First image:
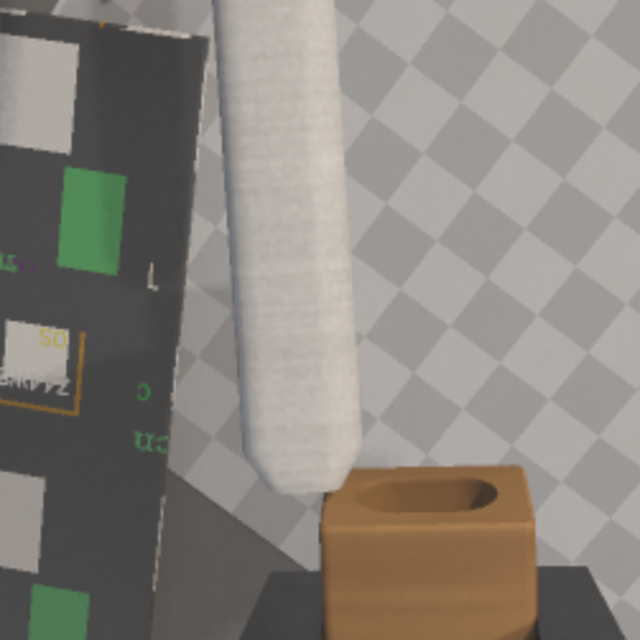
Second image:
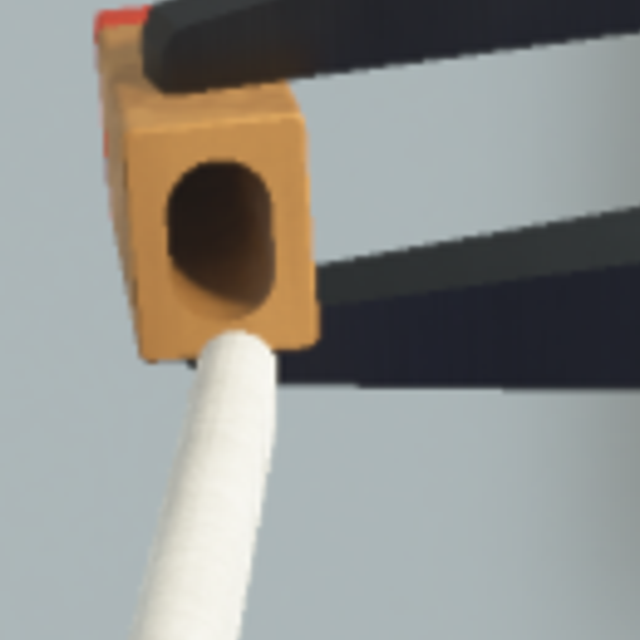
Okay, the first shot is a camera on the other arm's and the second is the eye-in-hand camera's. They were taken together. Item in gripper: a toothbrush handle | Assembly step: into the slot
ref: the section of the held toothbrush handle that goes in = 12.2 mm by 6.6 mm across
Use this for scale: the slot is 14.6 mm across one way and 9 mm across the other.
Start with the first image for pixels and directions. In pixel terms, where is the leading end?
[305, 488]
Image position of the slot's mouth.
[426, 494]
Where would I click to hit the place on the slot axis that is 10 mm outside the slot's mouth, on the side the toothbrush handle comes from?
[423, 401]
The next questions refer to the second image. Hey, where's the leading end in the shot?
[240, 379]
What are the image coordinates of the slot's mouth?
[221, 241]
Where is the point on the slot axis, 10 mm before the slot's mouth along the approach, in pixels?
[232, 280]
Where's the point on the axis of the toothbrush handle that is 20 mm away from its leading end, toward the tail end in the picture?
[218, 480]
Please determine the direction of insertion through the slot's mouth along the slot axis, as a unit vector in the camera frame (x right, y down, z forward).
[0.02, -0.39, 0.92]
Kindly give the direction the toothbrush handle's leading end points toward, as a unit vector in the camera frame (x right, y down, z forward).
[0.20, -0.43, 0.88]
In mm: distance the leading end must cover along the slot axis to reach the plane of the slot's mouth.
1 mm
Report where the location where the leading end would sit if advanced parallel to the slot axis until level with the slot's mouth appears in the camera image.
[238, 374]
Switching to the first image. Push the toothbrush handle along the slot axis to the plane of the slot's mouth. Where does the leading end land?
[306, 499]
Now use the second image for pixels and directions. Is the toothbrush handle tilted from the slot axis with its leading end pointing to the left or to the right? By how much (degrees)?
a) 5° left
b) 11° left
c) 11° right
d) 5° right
c
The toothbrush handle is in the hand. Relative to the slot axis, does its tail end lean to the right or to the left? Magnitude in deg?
Left, 11°
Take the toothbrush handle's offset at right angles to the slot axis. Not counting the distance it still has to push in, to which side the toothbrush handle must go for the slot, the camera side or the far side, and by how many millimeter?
To the camera side, 12 mm.
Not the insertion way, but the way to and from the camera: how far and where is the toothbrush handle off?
12 mm too far from the camera
